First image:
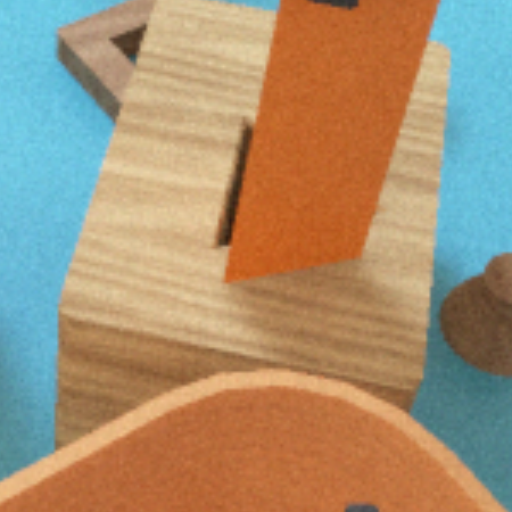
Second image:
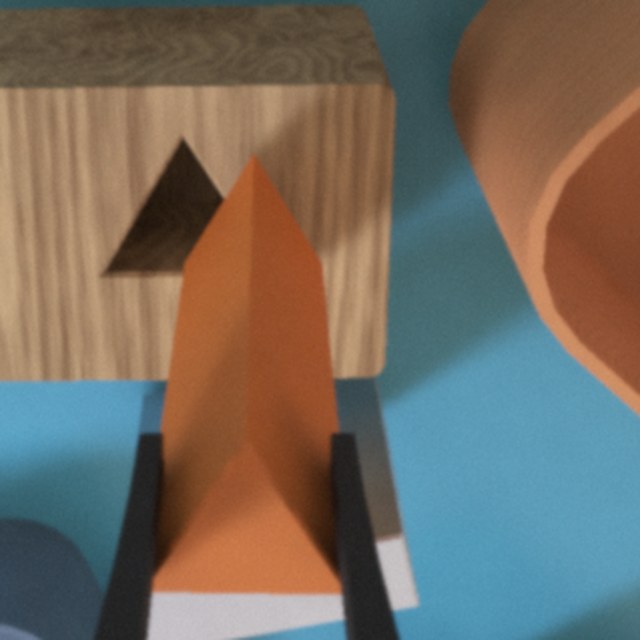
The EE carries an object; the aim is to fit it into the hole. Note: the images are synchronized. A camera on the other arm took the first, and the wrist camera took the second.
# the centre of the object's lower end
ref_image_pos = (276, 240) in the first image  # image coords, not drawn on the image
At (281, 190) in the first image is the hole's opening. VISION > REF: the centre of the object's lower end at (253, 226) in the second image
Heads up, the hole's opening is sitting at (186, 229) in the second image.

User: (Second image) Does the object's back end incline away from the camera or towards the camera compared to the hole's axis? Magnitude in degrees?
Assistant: 1° towards
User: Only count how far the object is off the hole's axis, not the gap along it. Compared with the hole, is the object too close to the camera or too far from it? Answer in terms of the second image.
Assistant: Too close
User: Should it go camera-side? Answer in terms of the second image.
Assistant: No.
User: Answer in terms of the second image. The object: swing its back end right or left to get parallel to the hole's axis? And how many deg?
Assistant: 1° right
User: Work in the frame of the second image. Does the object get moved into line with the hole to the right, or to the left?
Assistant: left
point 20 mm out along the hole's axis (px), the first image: (298, 109)
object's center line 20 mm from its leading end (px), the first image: (296, 158)
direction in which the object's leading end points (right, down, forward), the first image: [-0.07, 0.70, 0.71]
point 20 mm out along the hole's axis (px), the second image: (180, 287)
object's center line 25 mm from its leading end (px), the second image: (251, 298)
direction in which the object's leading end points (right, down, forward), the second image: [0.02, -0.37, 0.93]
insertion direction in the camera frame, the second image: [0.00, -0.39, 0.92]
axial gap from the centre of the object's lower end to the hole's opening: 0.4 mm
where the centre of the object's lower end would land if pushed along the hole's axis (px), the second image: (253, 225)
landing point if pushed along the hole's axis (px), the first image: (276, 241)
